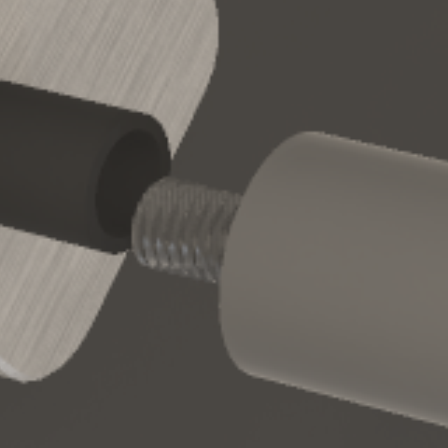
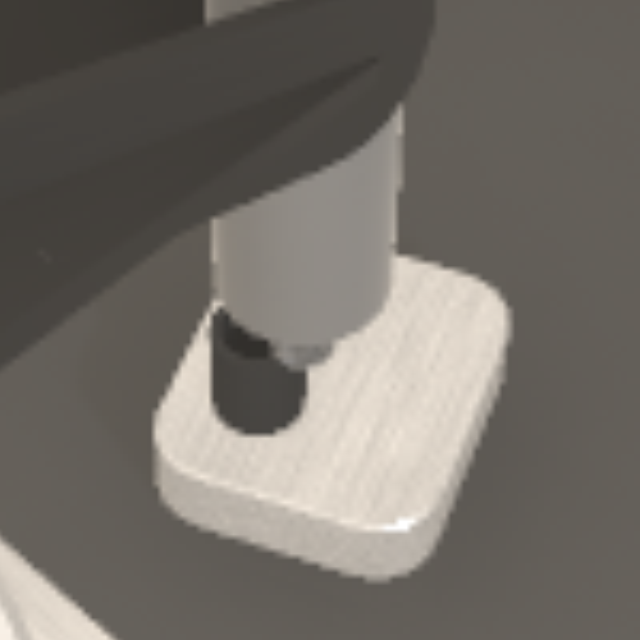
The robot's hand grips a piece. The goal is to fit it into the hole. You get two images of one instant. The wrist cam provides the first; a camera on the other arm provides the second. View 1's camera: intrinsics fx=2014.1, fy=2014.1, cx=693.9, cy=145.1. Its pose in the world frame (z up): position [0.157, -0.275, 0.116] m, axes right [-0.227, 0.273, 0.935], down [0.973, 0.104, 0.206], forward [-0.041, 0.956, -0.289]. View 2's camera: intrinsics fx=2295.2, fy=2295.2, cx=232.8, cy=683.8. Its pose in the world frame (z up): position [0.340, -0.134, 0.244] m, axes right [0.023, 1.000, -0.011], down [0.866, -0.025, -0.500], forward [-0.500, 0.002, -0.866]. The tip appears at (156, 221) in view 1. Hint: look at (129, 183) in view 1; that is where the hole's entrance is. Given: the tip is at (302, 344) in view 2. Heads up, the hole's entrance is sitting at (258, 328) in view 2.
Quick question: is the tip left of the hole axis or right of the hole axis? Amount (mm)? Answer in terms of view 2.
right, 5.3 mm
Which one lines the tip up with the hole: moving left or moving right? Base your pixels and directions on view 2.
left
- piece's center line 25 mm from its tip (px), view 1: (420, 286)
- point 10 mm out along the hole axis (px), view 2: (258, 274)
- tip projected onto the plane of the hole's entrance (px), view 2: (302, 345)
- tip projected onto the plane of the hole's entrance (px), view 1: (154, 221)
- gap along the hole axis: 0.2 mm
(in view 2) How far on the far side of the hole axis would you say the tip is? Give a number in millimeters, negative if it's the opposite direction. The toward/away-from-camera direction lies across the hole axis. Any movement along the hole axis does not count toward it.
-2.6
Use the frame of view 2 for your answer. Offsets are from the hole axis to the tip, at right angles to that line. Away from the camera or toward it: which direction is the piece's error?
Toward the camera.
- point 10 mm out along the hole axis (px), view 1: (235, 210)
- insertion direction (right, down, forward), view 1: [-0.93, -0.21, 0.29]
